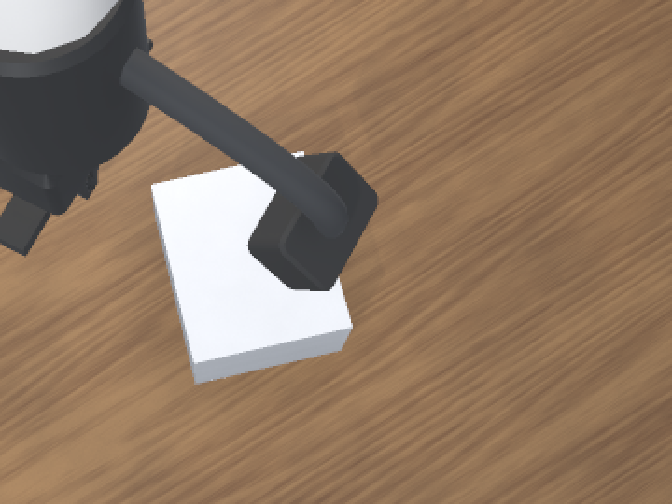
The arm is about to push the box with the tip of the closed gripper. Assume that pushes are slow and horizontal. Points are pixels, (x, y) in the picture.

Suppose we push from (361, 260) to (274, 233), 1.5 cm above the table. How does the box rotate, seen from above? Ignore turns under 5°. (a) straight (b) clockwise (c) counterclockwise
c
